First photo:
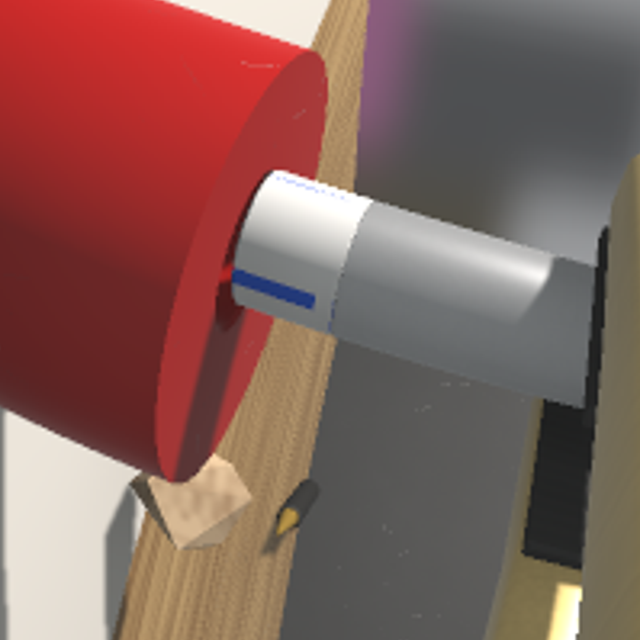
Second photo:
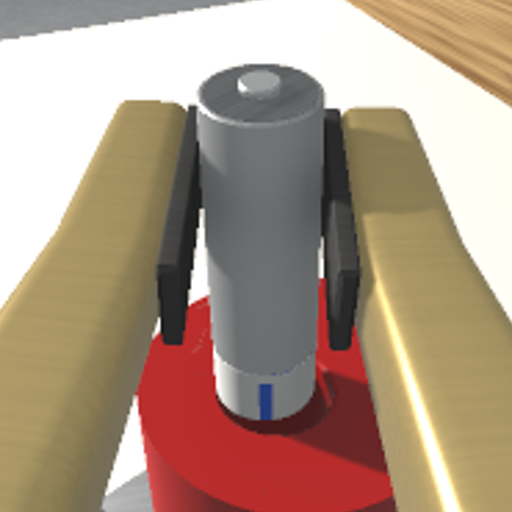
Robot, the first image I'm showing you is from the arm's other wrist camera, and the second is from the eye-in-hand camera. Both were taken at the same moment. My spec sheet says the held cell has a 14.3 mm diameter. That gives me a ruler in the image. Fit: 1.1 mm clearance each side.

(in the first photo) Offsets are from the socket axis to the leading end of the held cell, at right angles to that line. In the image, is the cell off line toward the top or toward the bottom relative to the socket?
Toward the top
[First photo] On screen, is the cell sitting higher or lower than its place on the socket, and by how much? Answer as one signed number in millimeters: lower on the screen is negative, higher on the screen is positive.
+2 mm
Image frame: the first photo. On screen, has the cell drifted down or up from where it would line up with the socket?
Up
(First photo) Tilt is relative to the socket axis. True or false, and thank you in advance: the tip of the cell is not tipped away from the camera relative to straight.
False
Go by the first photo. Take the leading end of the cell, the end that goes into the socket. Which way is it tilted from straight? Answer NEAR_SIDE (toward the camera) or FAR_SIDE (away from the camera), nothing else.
FAR_SIDE
